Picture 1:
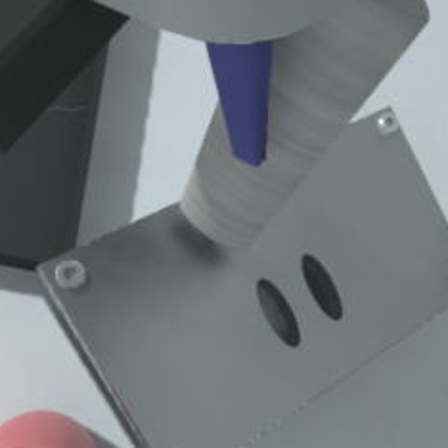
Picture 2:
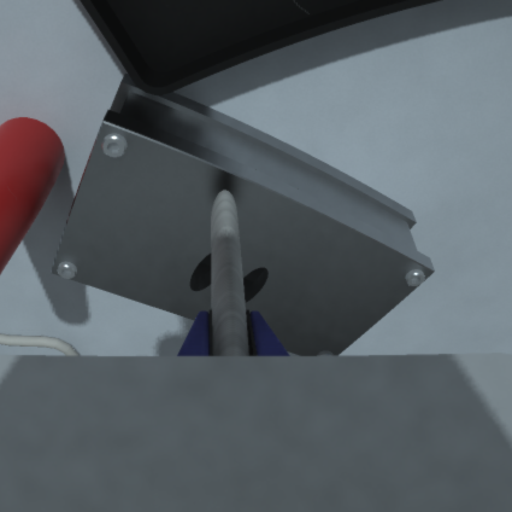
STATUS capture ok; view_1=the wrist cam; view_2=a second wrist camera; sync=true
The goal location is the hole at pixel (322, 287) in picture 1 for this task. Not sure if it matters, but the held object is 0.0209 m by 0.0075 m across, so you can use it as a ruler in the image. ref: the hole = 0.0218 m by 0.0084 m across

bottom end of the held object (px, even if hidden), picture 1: [214, 226]
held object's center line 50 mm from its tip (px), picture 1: [281, 107]
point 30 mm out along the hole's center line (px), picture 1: [381, 262]
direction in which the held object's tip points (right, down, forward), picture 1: [-0.31, 0.17, 0.93]
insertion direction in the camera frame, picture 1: [-0.37, 0.08, 0.92]
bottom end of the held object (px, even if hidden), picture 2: [224, 220]
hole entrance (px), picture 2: [249, 287]
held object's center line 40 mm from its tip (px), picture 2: [228, 320]
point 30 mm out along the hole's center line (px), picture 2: [250, 358]
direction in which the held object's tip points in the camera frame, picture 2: [0.00, -0.72, 0.70]
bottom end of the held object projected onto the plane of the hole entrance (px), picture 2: [224, 204]
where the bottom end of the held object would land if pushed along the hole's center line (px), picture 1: [206, 235]
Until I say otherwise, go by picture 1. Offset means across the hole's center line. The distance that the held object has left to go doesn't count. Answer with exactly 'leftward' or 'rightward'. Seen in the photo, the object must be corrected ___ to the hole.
rightward
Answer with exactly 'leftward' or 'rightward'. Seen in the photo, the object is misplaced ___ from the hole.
leftward
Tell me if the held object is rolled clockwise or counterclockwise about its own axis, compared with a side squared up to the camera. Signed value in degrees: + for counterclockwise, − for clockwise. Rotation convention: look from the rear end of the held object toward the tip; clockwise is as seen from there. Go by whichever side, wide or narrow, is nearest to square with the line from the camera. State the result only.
-4.9
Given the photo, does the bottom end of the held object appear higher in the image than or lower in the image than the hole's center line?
higher
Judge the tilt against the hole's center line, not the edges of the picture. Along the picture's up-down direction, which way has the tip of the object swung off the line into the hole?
Downward
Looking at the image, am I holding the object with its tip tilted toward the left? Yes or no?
No
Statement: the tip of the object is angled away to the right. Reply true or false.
true
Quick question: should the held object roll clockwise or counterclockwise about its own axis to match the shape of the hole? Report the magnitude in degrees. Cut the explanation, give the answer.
clockwise, 25.7°
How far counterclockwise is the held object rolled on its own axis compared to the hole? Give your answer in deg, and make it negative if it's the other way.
25.7
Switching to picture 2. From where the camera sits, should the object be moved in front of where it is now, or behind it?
behind
